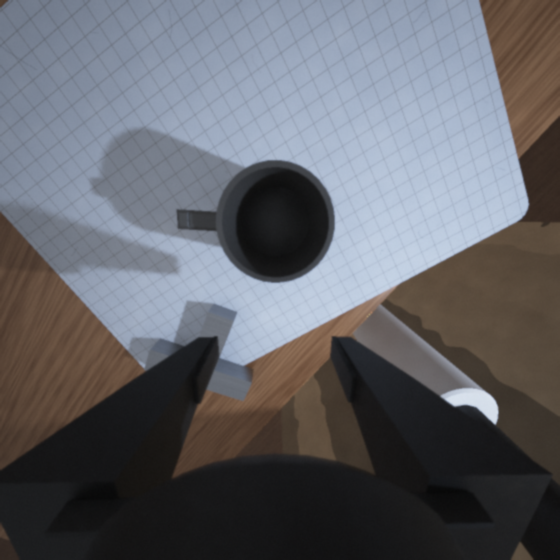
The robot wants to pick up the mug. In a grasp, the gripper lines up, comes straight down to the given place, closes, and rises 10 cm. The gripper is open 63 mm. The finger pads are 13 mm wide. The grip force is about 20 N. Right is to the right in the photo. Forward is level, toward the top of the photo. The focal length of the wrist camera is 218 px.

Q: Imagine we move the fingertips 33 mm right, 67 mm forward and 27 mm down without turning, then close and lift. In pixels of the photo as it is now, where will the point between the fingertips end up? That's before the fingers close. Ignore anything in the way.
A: [329, 223]

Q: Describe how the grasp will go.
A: It's held firmly, and lifts cleanly.

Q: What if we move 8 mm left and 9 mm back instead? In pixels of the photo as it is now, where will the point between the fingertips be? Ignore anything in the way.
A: [260, 359]

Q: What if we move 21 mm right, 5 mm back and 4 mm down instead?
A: [311, 349]
